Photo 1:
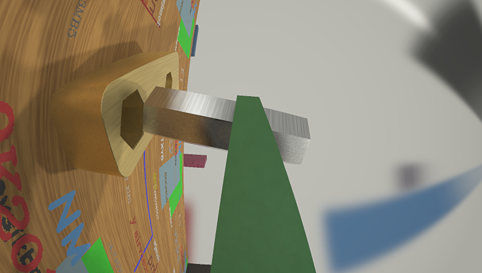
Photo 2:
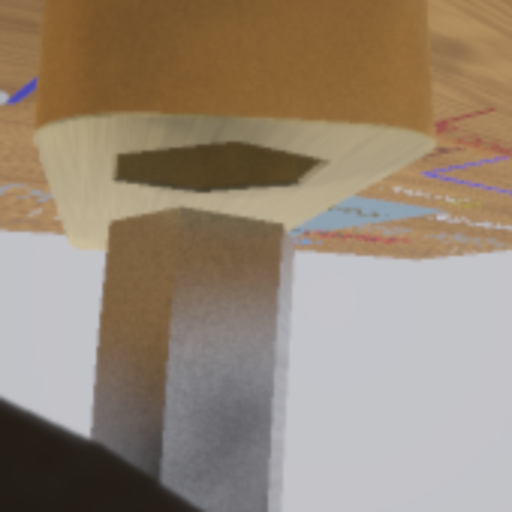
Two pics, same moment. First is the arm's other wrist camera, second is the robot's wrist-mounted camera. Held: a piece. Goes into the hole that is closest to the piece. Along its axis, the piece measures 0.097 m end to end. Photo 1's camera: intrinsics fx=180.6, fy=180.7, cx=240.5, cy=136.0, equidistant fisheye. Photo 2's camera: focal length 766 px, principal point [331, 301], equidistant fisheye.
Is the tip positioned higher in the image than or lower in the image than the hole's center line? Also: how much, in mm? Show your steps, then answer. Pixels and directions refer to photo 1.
Tip at [153, 111], hole at [134, 119]
Gap along the axis ≈ 8.7 mm
Pushed straight in, it lands at [142, 111]
Its miss has a component of 8.7 px toward the top of the picture
Scale that way ≈ 1.58 px/mm
Offset = 8.7 / 1.58 = 5.5 mm
Final answer: 5.5 mm higher
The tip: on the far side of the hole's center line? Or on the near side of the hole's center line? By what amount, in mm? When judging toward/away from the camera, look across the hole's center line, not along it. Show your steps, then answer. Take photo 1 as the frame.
Photo 1: tip at [153, 111], hole at [134, 119]
Photo 2: tip at [205, 235], hole at [215, 170]
Let g be the gap along the axis, d the offset away from photo 1's camera, and s the offset downward in photo 1
s ≈ -5.5 mm
In photo 1 it looks 12.7 mm out along the axis: 0.89 g + 0.46 d + 0.01 s = 12.7
In photo 2 it looks -1.8 mm across the axis (right is positive): -0.58 d - 0.82 s = -1.8
Solving: g = 8.7 mm, d = 10.9 mm
Final answer: 10.9 mm to the far side
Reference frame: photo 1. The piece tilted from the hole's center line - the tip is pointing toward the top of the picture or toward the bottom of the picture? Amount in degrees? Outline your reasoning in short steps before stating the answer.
Tip at [153, 111]
50 mm back along its center line: [228, 127]
If it were straight, that would be at [230, 115]
The difference has a component of 11.5 px toward the bottom of the picture
At about 1.61 px/mm, that's 11.5 / 1.61 = 7.1 mm
Its tail end leans asin(7.1 / 50) = 8° that way, so its tip points toward the top of the picture
Final answer: 8° up
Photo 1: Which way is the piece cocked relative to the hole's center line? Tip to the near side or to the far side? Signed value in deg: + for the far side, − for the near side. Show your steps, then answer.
If it were straight, the piece would be seen about 69° from end-on
It's seen about 65° from end-on
Its tail end leans 69 - 65 = 4° to the near side, so its tip points to the far side
Final answer: 4
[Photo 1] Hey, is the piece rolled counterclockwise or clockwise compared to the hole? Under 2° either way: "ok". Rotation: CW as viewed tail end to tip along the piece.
counterclockwise
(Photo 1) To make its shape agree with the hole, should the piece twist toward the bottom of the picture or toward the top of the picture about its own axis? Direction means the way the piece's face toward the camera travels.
up
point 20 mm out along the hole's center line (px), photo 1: [164, 120]
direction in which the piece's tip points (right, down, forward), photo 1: [-0.98, -0.21, -0.07]
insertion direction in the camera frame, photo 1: [-0.99, -0.06, -0.12]
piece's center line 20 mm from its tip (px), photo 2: [196, 352]
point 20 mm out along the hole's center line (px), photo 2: [216, 298]
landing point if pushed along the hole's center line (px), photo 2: [205, 185]
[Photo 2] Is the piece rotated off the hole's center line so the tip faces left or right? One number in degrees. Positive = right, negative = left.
5
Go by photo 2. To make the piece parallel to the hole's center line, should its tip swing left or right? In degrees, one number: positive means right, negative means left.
-5
